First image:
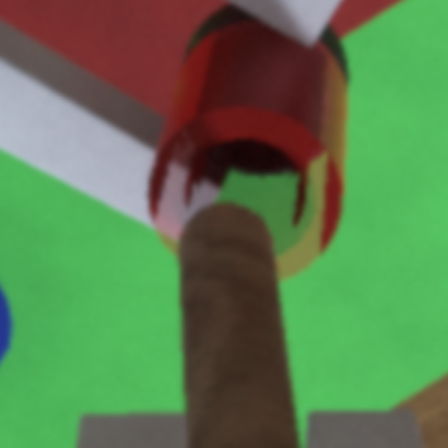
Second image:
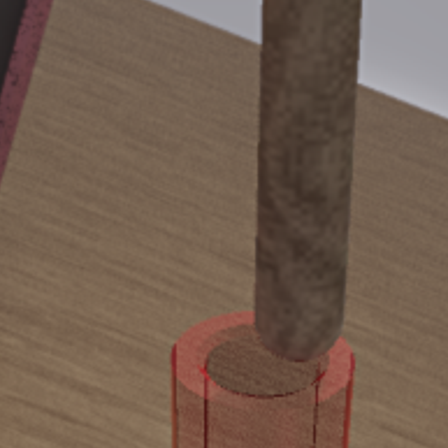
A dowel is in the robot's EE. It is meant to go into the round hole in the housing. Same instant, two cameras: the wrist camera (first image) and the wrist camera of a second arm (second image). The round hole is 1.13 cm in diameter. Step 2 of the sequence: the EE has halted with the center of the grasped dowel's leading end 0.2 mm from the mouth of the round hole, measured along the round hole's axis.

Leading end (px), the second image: [297, 356]
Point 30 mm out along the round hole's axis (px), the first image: [218, 354]

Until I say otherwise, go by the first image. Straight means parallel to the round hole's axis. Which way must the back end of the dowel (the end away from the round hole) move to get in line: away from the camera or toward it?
Toward it

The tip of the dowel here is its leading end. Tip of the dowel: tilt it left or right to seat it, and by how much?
Right by 7°

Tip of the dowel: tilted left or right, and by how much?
Left by 7°
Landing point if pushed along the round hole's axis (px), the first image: [224, 225]
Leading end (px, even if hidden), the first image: [223, 226]
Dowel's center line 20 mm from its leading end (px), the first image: [234, 343]
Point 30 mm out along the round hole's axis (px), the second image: [272, 62]
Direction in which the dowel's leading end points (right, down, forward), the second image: [0.00, 0.92, 0.39]

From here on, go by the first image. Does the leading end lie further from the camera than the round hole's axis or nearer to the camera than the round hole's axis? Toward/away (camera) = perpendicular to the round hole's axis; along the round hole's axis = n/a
Further

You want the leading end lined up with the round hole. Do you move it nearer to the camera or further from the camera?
Nearer
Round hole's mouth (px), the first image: [244, 198]
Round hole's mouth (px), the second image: [262, 357]
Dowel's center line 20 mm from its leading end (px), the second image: [305, 158]
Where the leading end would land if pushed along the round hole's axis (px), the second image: [297, 358]

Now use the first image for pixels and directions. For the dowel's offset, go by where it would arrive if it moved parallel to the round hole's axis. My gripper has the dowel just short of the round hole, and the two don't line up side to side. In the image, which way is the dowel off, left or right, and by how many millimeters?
Left, 1 mm

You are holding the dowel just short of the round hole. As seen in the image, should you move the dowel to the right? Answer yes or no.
Yes
